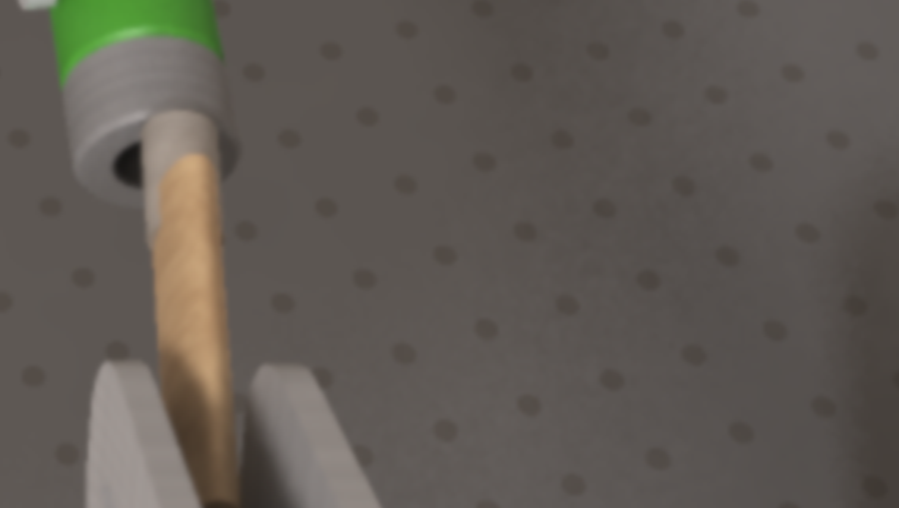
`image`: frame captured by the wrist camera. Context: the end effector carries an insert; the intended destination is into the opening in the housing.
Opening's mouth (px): (158, 163)
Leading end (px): (178, 130)
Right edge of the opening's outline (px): (199, 156)
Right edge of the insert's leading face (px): (216, 127)
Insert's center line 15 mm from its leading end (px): (191, 328)
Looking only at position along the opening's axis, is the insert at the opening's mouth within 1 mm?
Yes
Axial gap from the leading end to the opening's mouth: 0.09 cm
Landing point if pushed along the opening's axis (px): (176, 119)
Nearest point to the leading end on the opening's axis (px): (160, 174)
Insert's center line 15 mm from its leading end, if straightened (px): (213, 322)
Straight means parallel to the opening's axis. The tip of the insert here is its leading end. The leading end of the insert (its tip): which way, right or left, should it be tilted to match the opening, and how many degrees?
Left, 5°
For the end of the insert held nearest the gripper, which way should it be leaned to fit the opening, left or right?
right
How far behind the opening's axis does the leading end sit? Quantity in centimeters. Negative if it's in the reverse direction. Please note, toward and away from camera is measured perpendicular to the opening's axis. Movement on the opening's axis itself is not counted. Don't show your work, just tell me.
-0.48
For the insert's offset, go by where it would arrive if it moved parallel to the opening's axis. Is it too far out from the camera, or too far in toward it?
Too far in toward the camera, 4.8 mm.
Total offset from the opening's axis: 0.51 cm
